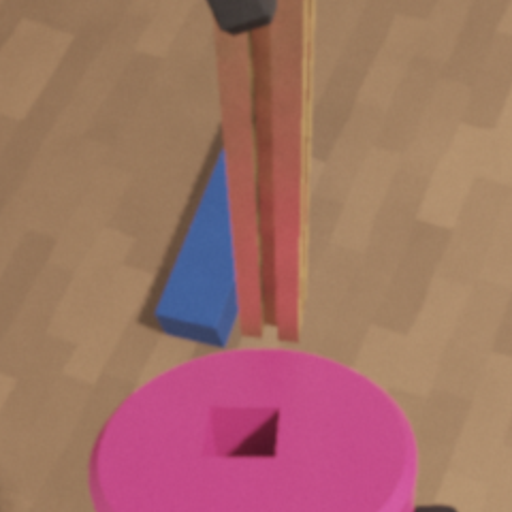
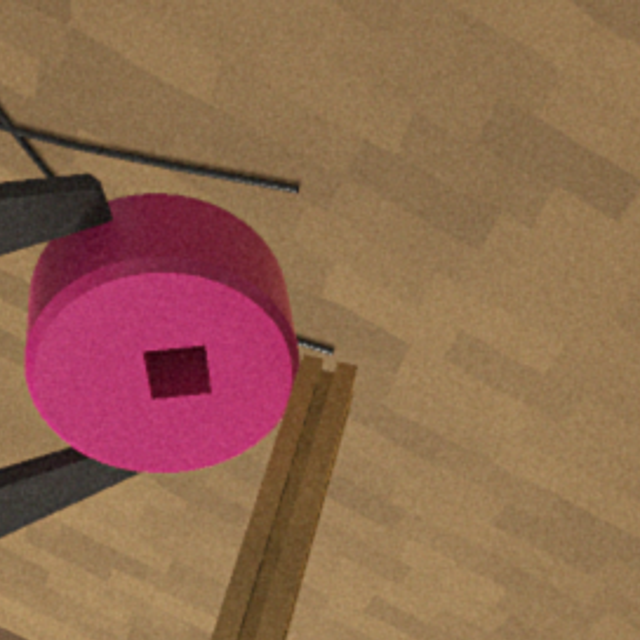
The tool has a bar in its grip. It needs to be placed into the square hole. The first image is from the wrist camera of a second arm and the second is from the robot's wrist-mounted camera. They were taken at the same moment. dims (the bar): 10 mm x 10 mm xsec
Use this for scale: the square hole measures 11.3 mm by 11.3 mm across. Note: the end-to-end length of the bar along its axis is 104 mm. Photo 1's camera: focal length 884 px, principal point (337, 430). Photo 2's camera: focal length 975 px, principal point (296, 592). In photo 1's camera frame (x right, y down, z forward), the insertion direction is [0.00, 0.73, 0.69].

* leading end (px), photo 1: (274, 315)
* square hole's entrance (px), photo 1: (241, 431)
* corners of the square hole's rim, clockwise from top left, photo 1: (209, 406), (280, 407), (275, 457), (200, 456)
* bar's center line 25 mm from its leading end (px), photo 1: (271, 222)
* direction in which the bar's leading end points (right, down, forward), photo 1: [-0.05, 0.44, 0.90]
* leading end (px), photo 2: (328, 379)
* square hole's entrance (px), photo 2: (178, 373)
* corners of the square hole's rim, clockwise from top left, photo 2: (142, 351), (205, 344), (212, 393), (151, 399)
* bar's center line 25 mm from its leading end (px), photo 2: (297, 481)
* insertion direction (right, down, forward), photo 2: [-0.12, -0.79, 0.60]
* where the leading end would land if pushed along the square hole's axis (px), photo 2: (326, 371)
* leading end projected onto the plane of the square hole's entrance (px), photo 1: (274, 325)
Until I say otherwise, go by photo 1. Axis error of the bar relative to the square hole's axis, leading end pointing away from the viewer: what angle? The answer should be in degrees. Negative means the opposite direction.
20.4
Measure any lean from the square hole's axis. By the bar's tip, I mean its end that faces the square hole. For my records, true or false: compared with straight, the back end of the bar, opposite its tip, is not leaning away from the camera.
True
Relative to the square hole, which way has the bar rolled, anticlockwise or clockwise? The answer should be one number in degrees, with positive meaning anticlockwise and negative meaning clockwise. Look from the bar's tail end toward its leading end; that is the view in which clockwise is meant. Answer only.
-5.6
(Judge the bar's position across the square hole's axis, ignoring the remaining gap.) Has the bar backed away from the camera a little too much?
Yes
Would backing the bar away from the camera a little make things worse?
Yes
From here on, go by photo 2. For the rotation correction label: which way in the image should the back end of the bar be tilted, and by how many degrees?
Right, 20.3°
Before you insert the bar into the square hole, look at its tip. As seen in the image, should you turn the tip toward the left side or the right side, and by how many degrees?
The left side, 20.3 degrees
